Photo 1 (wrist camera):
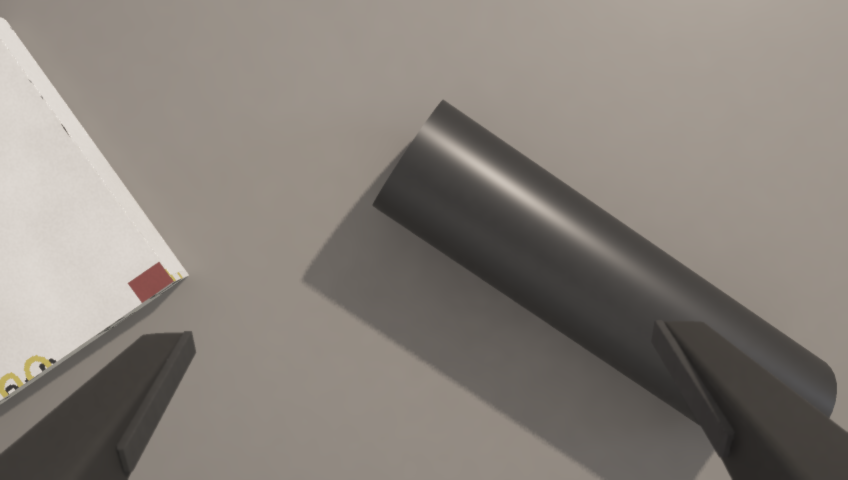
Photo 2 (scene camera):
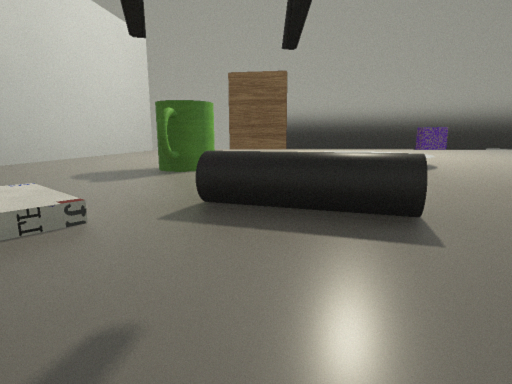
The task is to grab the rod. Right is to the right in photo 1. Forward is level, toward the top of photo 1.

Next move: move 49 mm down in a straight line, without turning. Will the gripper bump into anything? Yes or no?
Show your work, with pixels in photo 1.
Path of the gripper's tip: (423, 335) to (422, 286)
Height above the table: 92 mm to 43 mm
Nothing is in the way.
Answer: No
